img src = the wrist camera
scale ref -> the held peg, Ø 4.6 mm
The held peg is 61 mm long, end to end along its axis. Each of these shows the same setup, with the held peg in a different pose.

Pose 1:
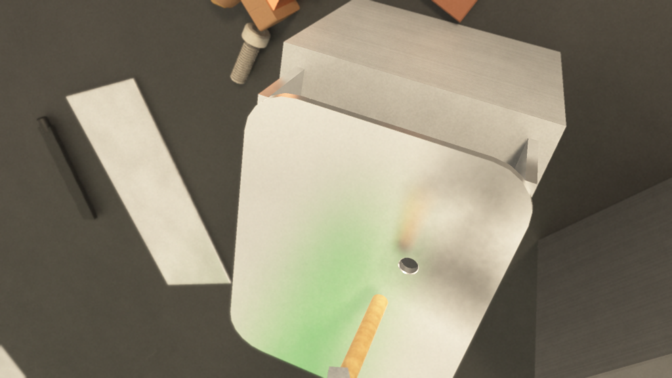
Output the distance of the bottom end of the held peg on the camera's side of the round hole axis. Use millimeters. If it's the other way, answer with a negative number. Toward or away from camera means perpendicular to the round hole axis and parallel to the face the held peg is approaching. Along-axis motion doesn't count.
-4.5
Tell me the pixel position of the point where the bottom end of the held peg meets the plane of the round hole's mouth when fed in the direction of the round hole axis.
(391, 271)
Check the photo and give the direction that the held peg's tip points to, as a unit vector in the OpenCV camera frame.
[0.35, -0.45, 0.82]

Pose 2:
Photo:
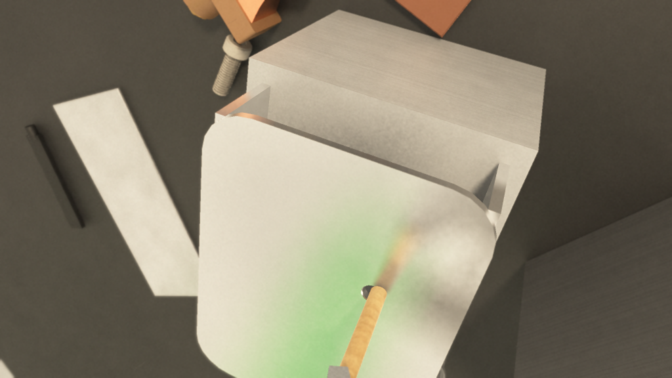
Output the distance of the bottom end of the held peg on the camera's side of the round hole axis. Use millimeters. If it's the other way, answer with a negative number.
2.1
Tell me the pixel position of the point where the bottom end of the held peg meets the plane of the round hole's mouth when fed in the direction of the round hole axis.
(379, 291)
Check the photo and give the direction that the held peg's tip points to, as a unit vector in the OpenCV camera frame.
[0.33, -0.53, 0.78]

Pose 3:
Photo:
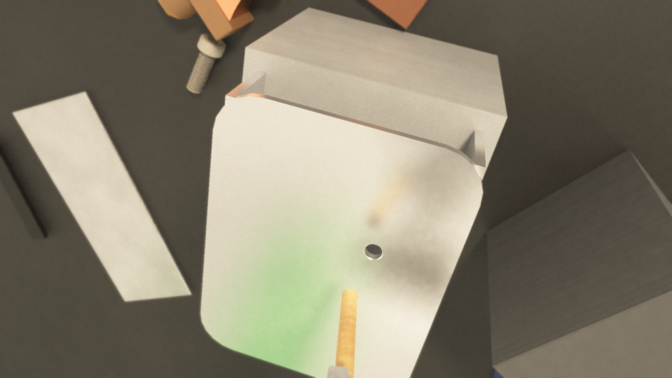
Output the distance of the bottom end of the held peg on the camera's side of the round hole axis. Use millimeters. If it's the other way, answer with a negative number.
-1.9
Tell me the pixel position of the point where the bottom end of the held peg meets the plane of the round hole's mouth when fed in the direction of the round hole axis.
(362, 253)
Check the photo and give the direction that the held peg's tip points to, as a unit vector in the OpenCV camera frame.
[0.07, -0.49, 0.87]

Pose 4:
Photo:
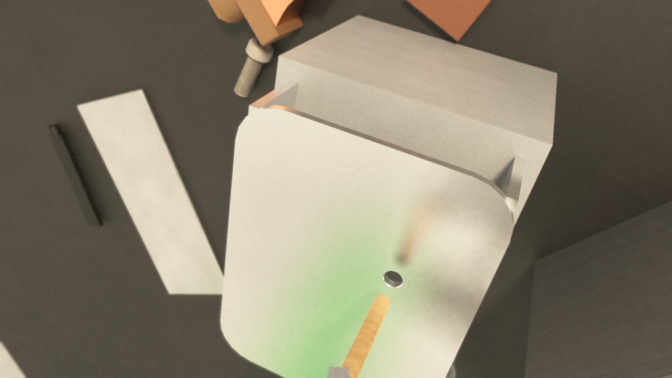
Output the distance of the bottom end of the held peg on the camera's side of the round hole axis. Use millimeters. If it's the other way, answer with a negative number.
0.0
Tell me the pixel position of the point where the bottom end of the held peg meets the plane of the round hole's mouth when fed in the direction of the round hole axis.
(392, 279)
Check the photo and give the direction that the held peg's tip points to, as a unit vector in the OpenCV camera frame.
[0.37, -0.45, 0.81]

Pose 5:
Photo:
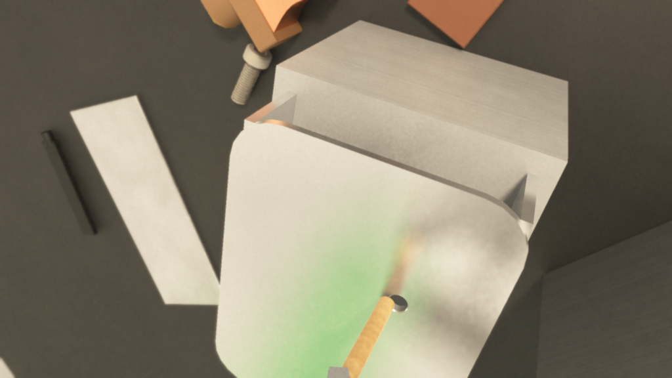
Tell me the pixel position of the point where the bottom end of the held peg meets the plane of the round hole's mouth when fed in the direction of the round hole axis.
(387, 300)
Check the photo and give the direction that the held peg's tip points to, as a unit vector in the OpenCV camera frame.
[0.41, -0.44, 0.80]

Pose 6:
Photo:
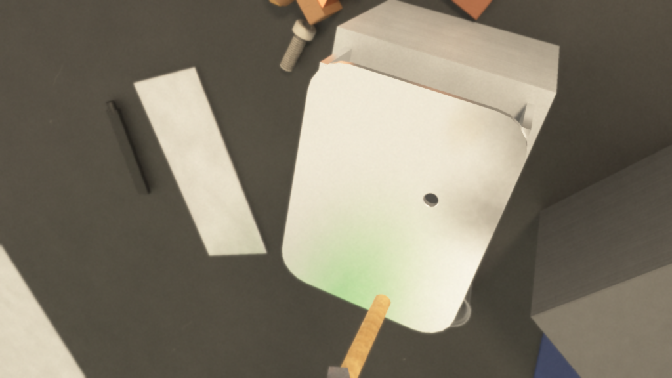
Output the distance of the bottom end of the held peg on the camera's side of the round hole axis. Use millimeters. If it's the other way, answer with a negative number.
0.3
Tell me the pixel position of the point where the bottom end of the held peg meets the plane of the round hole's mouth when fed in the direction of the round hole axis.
(430, 199)
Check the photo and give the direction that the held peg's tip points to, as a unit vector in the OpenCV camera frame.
[0.37, -0.46, 0.81]
